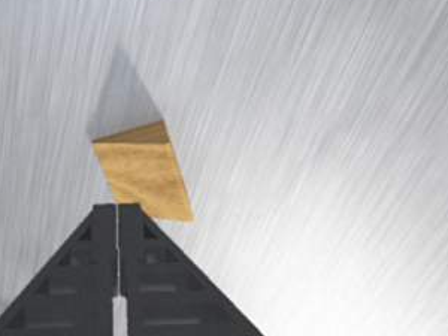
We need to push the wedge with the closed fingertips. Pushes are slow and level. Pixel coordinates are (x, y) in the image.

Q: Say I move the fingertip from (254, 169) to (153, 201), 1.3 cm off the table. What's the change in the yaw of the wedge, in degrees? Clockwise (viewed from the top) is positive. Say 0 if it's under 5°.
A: 45
